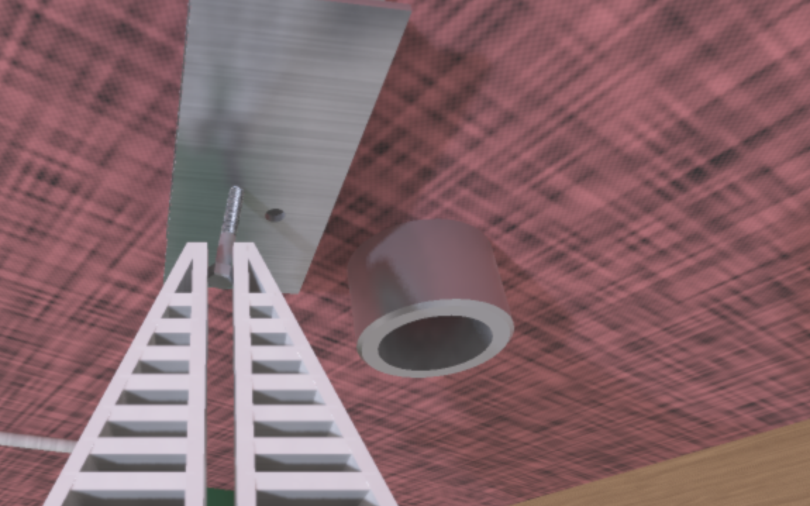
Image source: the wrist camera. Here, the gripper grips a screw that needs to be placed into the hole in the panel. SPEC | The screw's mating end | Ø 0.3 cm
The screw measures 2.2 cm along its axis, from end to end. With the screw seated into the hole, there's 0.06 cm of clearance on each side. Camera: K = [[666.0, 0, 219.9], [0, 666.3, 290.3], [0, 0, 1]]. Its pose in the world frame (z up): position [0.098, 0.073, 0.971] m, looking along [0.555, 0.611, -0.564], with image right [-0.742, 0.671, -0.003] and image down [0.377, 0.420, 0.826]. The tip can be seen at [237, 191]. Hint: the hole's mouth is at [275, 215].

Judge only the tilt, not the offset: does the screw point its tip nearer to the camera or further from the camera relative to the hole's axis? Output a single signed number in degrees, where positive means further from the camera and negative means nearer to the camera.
0
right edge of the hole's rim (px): [285, 215]

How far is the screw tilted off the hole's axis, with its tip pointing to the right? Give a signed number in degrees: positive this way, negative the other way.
+9

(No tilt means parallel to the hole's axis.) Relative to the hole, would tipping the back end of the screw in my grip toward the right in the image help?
Yes
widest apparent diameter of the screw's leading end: 15 px
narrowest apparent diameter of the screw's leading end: 10 px

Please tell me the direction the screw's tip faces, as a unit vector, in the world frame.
[-0.12, 0.10, -0.99]

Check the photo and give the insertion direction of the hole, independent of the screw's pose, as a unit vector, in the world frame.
[0.00, 0.00, -1.00]
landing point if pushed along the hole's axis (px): [237, 190]
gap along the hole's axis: 0.4 mm

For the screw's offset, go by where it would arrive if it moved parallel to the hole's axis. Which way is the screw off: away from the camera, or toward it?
toward

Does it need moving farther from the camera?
Yes.

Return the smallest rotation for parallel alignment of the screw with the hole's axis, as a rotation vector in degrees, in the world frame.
[-6, -7, 0]

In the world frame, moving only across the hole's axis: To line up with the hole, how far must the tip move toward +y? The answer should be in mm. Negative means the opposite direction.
+10.9
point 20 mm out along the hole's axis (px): [279, 296]
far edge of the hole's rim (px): [275, 222]
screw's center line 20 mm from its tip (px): [220, 274]
